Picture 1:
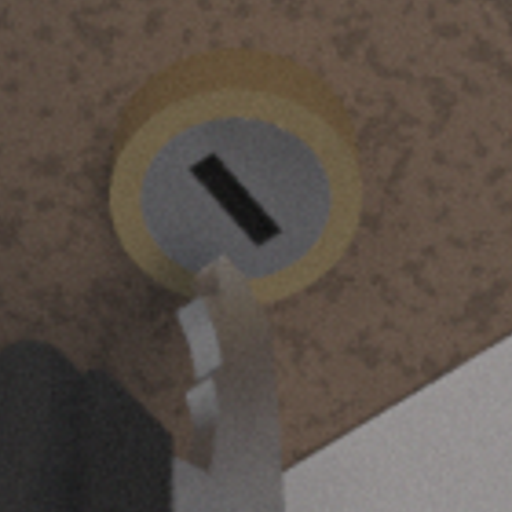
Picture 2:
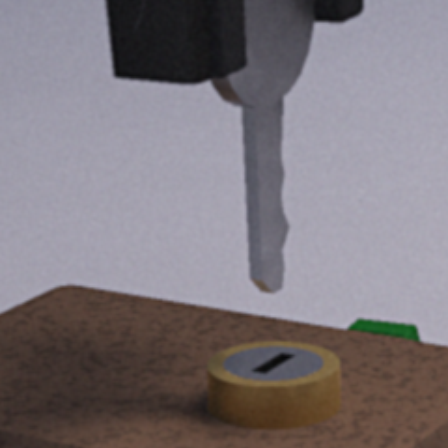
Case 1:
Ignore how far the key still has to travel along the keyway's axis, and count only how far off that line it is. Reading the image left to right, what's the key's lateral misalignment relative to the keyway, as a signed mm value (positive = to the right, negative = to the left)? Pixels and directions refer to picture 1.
-1.0 mm
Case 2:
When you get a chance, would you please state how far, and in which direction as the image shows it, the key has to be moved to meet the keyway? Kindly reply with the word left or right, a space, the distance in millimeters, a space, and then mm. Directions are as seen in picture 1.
right 1.0 mm
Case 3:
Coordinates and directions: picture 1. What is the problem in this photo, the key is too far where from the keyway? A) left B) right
A
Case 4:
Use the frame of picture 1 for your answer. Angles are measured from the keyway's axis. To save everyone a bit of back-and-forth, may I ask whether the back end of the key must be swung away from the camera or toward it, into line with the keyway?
Toward
